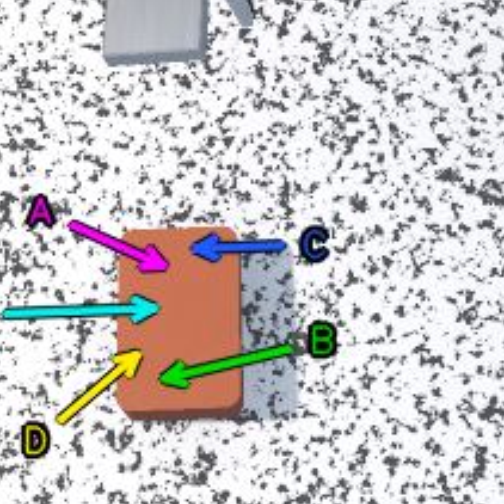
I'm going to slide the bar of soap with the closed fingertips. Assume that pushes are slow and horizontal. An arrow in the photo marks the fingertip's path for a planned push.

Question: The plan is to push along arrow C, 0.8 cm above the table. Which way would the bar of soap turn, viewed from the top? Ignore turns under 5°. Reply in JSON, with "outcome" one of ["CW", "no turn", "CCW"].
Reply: {"outcome": "CCW"}
